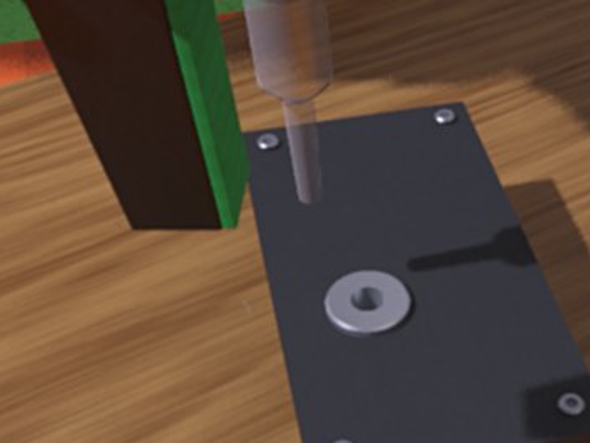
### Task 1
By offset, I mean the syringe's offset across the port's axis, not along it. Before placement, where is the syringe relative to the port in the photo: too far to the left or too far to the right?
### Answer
It's too far to the left.
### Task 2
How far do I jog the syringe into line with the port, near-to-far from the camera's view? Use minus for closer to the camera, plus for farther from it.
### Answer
-6 mm
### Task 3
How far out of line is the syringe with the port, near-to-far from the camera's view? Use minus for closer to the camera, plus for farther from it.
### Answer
+6 mm
